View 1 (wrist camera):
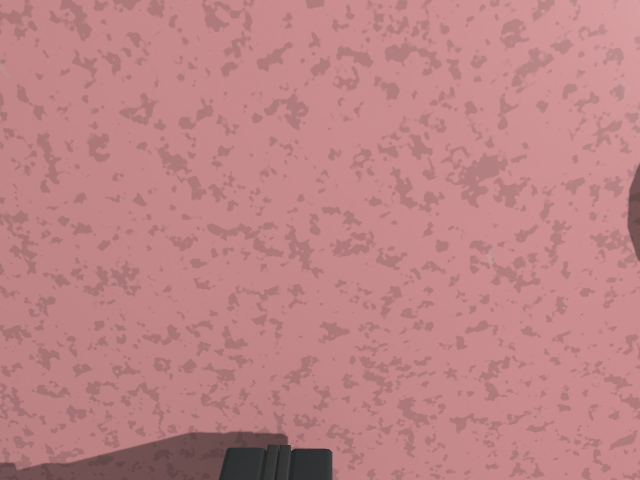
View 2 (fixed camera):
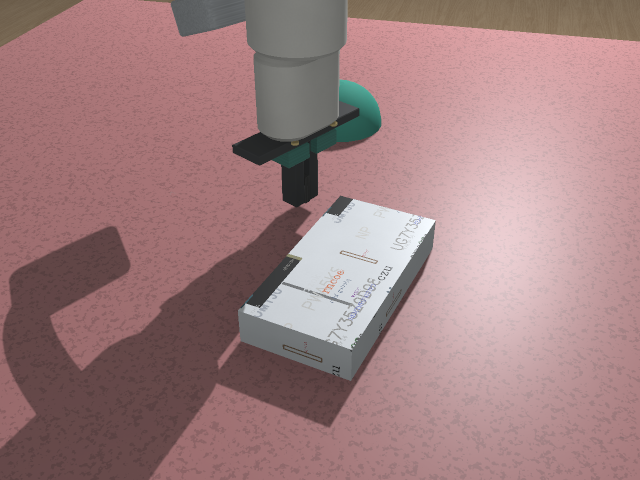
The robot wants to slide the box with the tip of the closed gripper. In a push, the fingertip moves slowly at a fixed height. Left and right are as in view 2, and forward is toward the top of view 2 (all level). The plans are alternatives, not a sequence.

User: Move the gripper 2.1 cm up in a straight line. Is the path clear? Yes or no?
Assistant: Yes

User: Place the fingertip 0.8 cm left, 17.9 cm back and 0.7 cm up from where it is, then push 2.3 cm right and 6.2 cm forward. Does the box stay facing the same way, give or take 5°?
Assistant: Yes.

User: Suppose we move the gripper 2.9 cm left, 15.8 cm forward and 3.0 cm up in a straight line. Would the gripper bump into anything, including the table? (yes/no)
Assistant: no

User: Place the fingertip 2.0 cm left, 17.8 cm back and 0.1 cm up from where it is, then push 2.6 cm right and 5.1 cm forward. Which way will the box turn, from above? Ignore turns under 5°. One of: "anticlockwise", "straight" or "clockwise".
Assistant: straight

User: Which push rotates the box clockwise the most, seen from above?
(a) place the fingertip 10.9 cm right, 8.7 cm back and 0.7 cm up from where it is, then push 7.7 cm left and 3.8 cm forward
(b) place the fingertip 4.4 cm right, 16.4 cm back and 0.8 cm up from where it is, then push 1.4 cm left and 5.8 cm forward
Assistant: (b)

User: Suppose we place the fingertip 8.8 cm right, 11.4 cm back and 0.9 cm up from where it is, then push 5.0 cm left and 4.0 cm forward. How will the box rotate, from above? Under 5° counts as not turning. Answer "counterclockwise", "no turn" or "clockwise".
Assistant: counterclockwise

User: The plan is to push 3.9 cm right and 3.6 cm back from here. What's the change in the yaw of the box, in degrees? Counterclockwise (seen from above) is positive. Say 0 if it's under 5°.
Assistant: -16

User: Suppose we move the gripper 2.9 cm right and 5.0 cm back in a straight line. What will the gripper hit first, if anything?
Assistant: The box

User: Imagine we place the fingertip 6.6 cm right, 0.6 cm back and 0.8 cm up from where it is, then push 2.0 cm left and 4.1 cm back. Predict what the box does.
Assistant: It slides along with almost no turn.

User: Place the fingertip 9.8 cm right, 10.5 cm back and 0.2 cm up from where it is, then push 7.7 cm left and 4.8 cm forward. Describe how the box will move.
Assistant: It slides, and turns counterclockwise by about 40° (seen from above).
